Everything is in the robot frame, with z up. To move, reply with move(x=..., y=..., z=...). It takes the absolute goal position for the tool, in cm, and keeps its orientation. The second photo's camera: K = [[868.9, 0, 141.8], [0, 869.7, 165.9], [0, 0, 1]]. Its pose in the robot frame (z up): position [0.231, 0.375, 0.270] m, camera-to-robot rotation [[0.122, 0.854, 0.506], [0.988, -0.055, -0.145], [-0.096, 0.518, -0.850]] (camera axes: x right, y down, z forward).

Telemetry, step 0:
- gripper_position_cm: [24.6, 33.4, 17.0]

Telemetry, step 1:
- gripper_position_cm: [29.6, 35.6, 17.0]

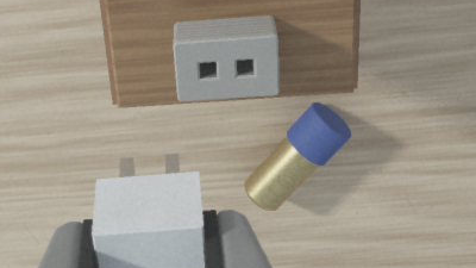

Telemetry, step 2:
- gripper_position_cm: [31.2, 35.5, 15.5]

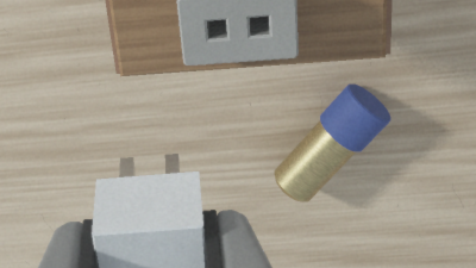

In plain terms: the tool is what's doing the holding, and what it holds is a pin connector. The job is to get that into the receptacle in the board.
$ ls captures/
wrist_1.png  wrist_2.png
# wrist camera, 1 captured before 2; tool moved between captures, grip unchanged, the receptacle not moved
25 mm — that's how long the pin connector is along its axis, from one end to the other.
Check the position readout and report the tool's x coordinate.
31.2
